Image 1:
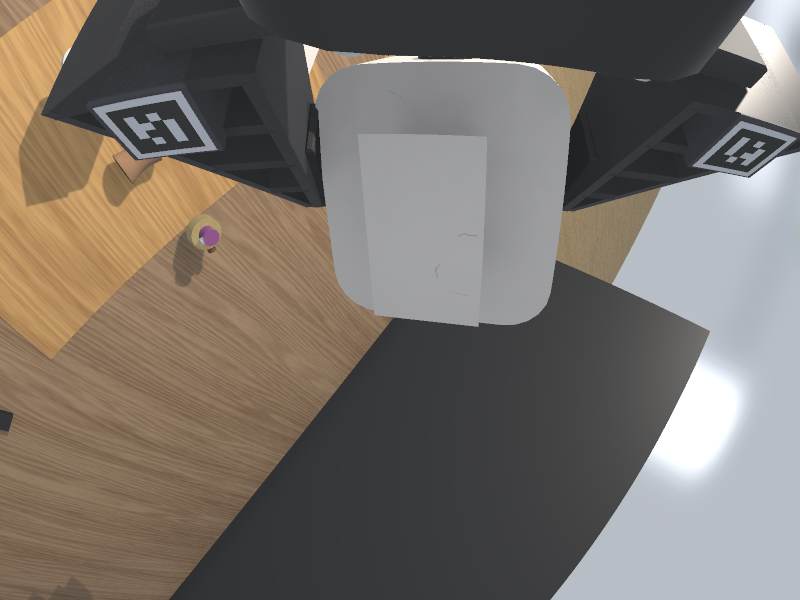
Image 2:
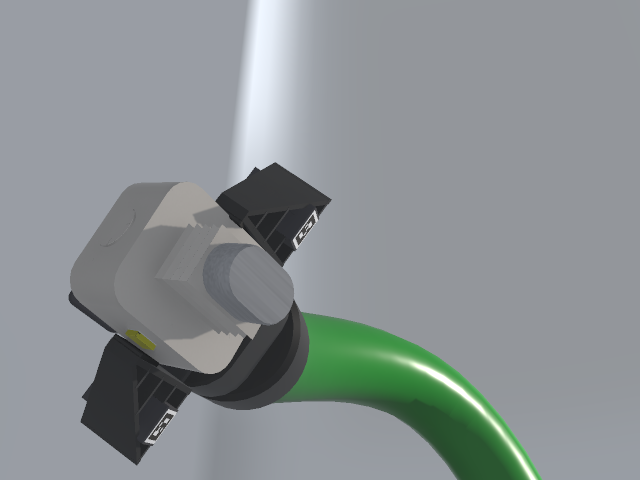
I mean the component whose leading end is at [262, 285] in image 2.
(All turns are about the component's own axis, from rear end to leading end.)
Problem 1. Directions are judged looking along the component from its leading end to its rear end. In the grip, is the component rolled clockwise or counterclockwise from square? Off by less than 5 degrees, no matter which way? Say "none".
none
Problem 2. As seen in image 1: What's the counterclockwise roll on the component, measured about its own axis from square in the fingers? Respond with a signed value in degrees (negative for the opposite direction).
3
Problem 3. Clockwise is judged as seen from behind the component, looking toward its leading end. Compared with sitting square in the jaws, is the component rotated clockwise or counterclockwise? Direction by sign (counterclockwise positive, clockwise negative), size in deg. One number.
3
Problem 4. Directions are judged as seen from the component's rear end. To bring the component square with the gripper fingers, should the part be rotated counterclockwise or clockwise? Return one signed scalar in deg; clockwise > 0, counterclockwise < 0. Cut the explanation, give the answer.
3
